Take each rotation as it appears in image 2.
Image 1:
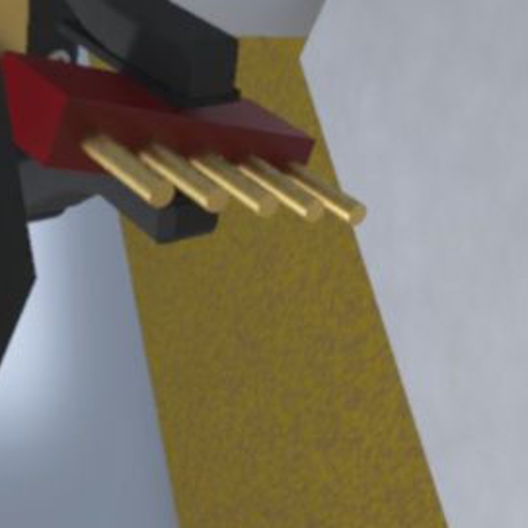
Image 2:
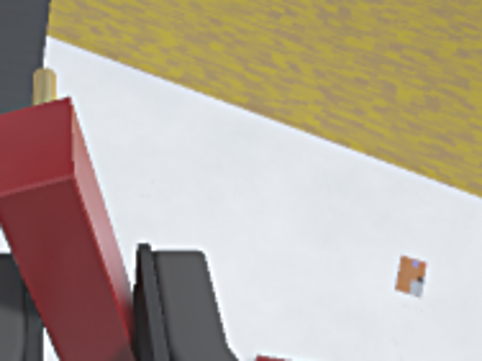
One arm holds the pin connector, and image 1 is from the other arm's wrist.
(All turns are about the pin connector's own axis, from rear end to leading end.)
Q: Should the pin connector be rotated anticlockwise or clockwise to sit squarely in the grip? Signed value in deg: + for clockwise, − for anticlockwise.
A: 16.4
